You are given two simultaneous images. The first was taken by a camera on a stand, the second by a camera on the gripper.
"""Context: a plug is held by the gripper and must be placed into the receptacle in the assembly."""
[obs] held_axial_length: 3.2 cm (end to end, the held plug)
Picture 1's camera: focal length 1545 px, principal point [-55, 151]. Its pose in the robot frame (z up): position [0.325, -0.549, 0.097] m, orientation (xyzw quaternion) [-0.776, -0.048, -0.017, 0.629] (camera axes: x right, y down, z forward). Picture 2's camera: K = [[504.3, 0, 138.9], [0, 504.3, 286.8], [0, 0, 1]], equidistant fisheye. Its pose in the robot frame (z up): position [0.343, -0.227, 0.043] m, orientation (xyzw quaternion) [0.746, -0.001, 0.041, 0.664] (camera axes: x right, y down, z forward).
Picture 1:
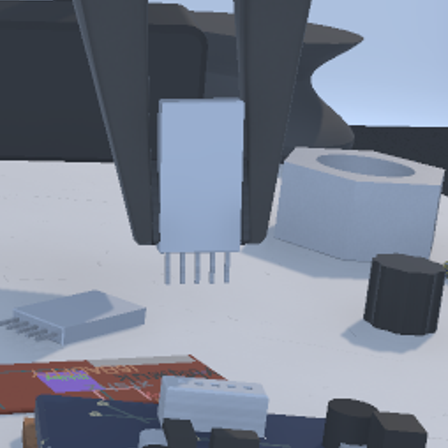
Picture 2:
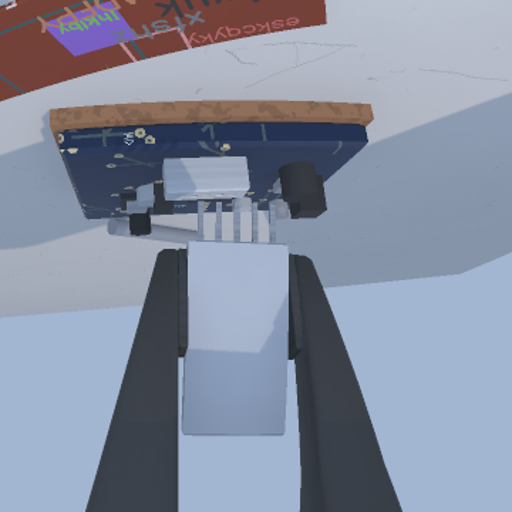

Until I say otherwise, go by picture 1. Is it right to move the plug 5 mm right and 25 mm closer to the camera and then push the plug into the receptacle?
No. Tilt the plug's rear end 6° right, pivoting on its tip. Twist it 2° clockwise, as seen from its rear end. Then make that move, and slide it straight in.
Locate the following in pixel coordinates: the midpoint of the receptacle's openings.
[215, 384]
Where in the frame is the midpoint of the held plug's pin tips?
[197, 283]
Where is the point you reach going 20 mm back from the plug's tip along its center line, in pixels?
[199, 168]
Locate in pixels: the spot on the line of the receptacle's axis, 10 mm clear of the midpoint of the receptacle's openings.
[223, 324]
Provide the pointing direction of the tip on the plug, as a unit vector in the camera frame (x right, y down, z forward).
[0.01, 0.98, 0.20]
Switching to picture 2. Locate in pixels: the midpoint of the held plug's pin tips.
[236, 203]
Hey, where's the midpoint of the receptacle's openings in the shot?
[206, 195]
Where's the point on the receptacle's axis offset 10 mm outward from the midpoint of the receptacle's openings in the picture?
[211, 246]
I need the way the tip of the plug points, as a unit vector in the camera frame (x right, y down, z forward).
[0.04, -0.99, 0.12]
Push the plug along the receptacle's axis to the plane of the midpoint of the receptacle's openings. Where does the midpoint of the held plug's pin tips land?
[229, 145]
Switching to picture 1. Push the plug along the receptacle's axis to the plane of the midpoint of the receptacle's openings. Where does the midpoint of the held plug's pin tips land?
[190, 332]
